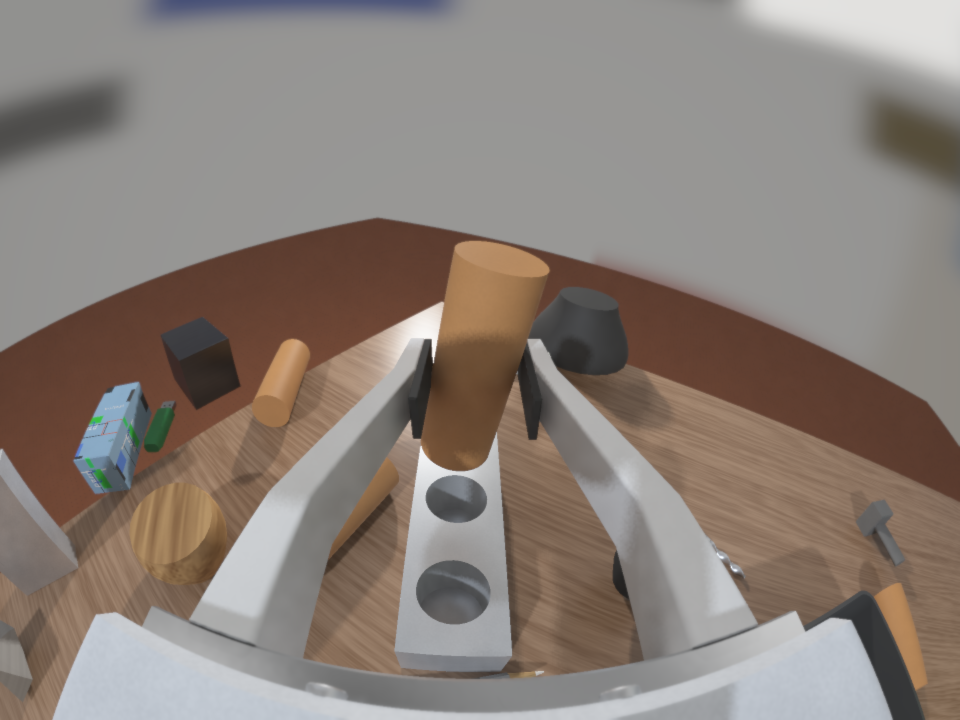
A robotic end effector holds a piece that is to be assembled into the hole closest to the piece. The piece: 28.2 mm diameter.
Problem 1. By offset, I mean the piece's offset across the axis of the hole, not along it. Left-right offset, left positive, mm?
2.4 mm
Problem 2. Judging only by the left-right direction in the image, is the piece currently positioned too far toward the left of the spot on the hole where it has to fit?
Yes
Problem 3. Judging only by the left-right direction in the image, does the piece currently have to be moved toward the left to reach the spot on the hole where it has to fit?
No
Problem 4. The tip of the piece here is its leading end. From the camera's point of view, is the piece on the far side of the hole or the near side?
The near side
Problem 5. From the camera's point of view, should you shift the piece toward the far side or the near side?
The far side
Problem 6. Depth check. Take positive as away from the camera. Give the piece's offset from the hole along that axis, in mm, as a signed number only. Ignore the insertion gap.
-1.7
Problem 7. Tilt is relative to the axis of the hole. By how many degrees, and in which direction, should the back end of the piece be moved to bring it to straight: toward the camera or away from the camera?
2.8°, away from the camera
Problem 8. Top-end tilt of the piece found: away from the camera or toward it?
The top end is tilted 2.8° toward the camera.
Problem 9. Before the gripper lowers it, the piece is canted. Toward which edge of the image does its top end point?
Right
